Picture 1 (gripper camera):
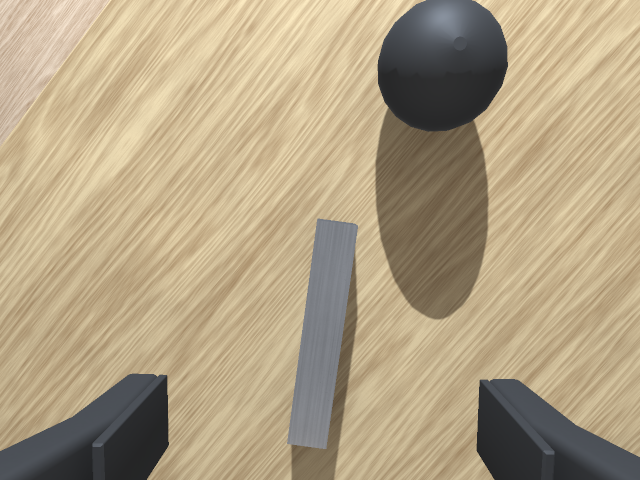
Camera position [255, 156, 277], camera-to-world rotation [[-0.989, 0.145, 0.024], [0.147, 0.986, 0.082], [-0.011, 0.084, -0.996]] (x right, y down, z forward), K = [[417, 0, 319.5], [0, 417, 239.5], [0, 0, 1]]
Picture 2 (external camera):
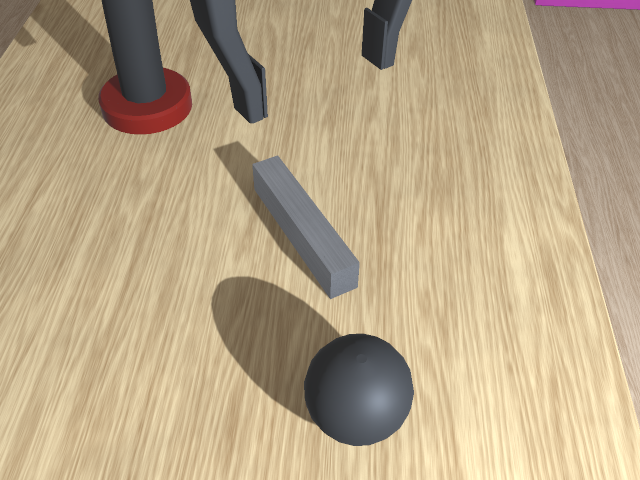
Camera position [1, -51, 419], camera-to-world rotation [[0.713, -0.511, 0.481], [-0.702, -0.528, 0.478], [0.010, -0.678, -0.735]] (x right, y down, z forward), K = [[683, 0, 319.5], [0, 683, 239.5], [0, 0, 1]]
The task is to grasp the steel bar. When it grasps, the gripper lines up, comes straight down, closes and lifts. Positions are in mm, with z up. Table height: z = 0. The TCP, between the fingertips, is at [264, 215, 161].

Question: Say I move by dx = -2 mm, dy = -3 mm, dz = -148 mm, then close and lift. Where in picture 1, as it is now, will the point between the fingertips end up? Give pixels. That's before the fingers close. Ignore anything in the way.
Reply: [326, 292]

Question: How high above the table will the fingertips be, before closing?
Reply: 13 mm

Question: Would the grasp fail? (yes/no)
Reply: no

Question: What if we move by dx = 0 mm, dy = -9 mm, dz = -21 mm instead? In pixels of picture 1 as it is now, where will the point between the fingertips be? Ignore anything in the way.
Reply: [319, 357]

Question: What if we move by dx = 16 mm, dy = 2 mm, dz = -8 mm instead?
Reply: [271, 414]

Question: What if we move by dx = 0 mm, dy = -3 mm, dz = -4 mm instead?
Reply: [321, 396]

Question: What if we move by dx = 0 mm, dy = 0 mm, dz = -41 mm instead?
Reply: [323, 359]
